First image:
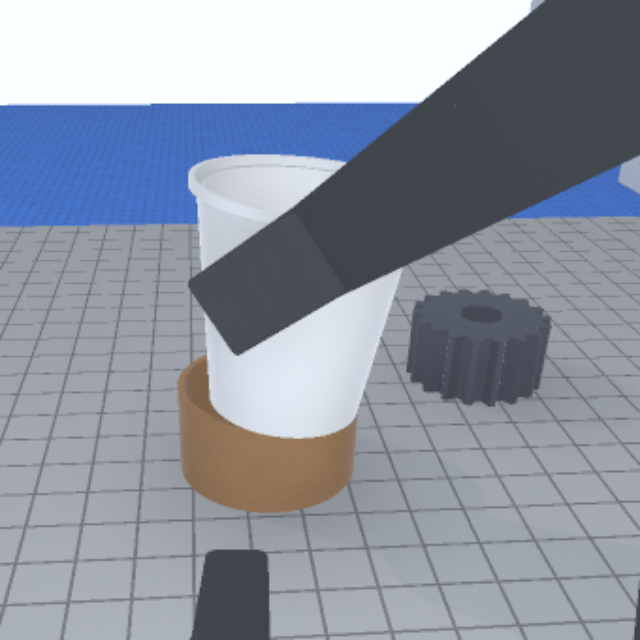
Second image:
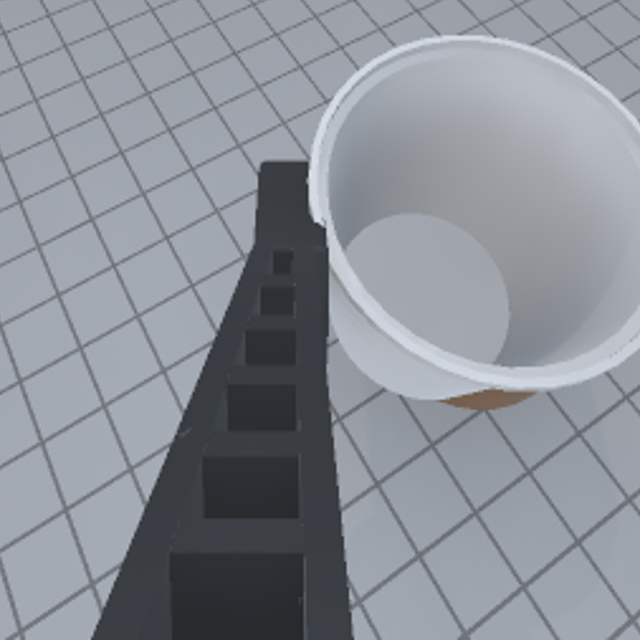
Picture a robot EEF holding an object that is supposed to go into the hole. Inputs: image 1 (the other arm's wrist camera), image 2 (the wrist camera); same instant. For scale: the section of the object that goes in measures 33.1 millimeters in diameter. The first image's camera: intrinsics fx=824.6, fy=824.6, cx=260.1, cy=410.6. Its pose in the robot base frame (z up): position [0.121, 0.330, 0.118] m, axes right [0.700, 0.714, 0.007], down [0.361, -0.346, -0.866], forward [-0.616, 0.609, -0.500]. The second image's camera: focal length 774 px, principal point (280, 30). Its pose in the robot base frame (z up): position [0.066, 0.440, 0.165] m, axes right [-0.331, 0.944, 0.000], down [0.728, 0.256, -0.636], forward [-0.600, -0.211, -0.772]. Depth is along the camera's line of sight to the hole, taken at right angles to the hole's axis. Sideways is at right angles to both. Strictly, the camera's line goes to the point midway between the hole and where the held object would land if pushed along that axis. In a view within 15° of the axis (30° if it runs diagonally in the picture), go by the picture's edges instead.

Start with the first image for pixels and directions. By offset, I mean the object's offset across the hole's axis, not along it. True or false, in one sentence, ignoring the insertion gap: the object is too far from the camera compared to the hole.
False, it is not too far from the camera.
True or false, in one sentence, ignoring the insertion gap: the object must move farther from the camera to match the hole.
True, it must move farther from the camera.
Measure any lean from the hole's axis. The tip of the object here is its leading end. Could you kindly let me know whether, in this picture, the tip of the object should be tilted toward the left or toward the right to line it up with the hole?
The tip should be tilted toward the right.
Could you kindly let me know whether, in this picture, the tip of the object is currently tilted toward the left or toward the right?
The tip is tilted toward the left.
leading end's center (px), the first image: (283, 399)
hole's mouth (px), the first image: (268, 382)
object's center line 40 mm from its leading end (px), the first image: (304, 224)
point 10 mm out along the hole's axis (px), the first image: (268, 345)
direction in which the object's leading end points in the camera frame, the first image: [-0.09, 0.87, 0.49]
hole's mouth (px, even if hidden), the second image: (487, 253)
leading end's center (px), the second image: (420, 298)
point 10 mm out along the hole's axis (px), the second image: (498, 230)
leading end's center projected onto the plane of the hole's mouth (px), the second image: (416, 309)
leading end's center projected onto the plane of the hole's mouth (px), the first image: (283, 420)
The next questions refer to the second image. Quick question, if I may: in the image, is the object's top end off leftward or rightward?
It is off 4.5° rightward.
